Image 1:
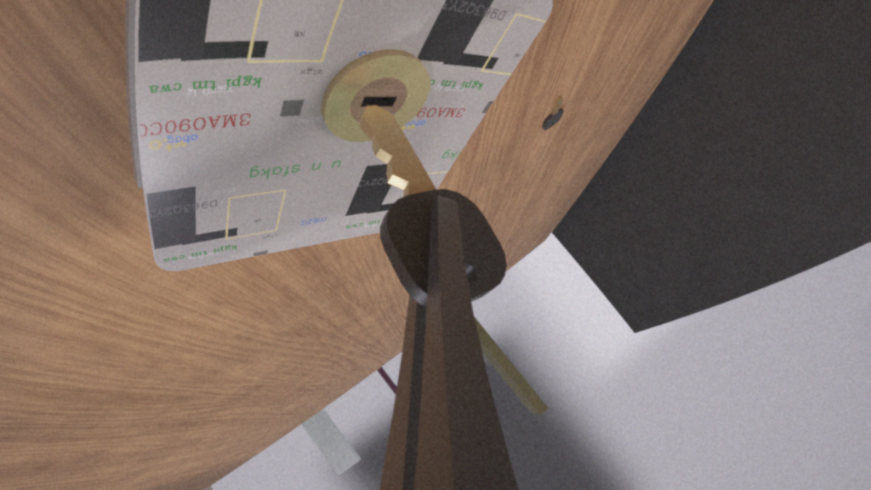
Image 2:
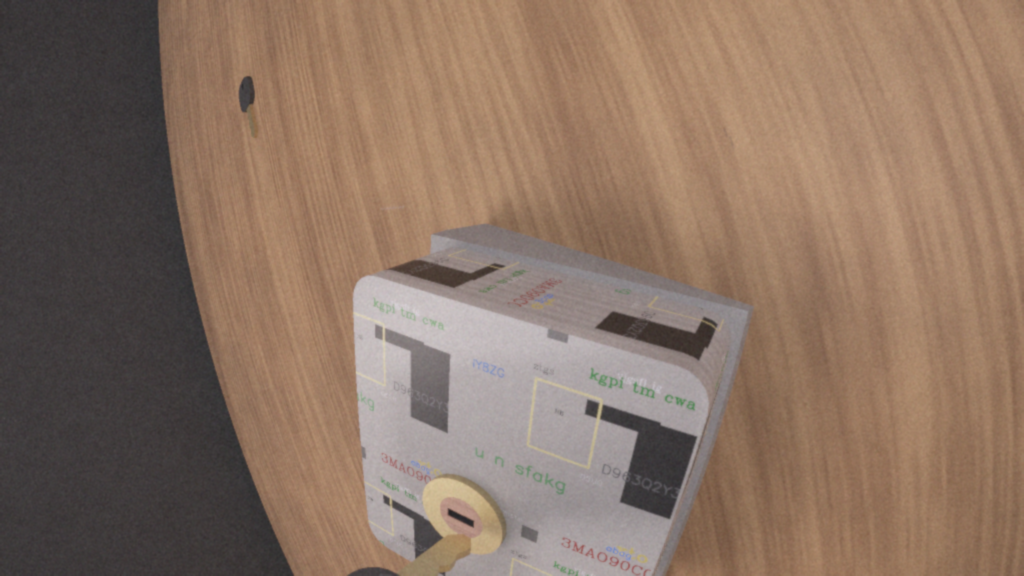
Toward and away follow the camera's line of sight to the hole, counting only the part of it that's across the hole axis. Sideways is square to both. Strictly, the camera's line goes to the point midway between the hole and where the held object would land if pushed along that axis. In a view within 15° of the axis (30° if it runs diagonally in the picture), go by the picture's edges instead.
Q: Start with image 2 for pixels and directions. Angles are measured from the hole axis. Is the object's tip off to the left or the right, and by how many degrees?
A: The right, 6°
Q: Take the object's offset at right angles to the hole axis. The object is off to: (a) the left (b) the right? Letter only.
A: b
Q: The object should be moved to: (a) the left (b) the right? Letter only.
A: a
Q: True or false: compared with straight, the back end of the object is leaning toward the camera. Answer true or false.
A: true
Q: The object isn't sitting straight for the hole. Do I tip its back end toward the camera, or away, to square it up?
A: Away
